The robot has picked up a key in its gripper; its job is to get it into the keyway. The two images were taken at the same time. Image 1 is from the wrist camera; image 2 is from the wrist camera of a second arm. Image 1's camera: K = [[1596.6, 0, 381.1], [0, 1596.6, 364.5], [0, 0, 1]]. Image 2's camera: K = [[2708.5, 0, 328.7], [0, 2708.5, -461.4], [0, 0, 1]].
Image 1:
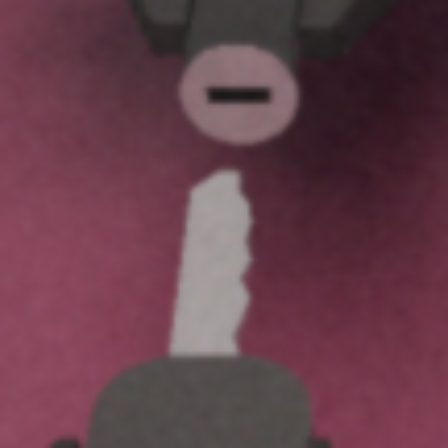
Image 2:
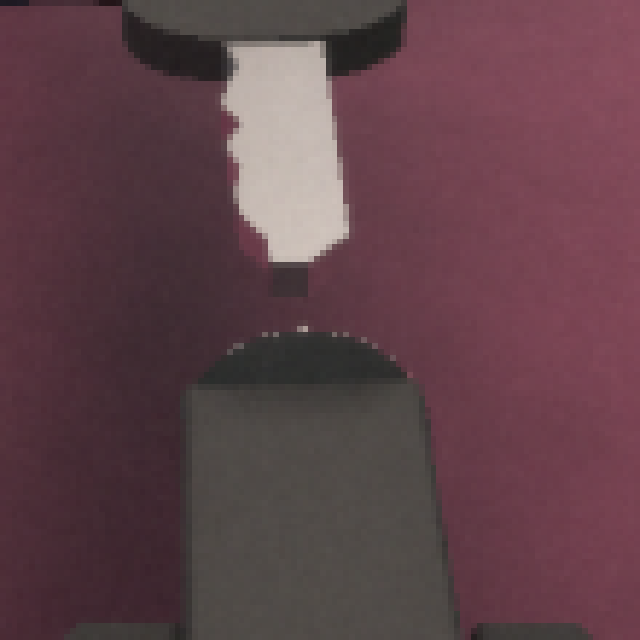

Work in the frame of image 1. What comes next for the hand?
It's lined up and straight, so slide it straight in.
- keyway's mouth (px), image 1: [238, 95]
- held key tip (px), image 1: [228, 181]
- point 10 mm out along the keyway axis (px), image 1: [232, 147]
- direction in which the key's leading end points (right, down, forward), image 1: [-0.01, -0.69, 0.73]
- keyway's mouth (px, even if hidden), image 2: [302, 446]
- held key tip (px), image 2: [289, 279]
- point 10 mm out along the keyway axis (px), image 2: [293, 338]
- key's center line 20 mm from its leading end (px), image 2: [274, 115]
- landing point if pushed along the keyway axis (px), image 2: [303, 446]
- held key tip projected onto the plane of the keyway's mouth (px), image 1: [238, 95]
